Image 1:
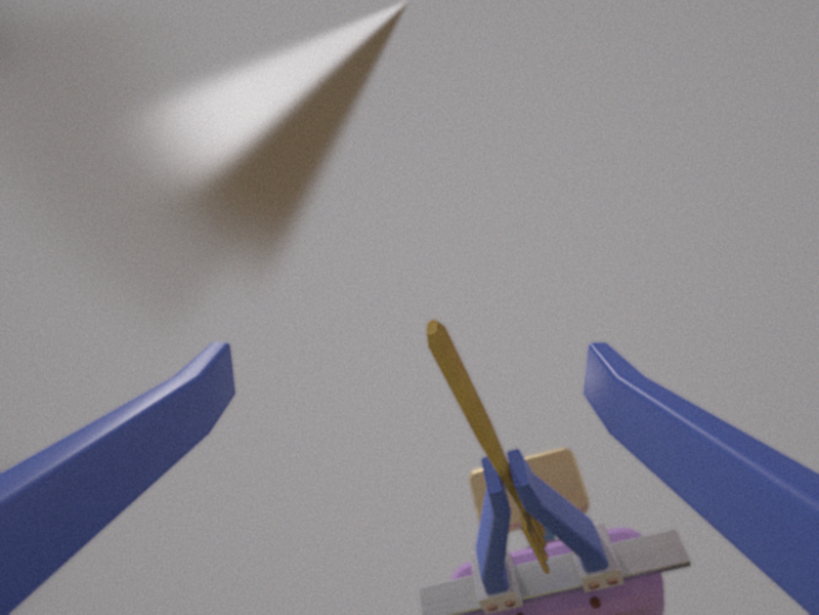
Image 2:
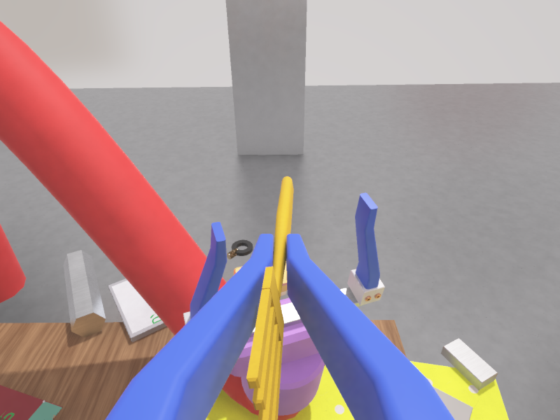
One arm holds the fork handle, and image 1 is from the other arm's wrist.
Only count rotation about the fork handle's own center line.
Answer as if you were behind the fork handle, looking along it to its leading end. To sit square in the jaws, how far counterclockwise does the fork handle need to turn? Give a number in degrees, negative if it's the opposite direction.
-9.7

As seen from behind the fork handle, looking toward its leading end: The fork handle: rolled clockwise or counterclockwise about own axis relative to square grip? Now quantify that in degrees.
Counterclockwise, 9.7 degrees

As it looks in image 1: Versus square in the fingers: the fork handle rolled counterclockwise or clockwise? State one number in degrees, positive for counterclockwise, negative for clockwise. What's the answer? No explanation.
-9.7
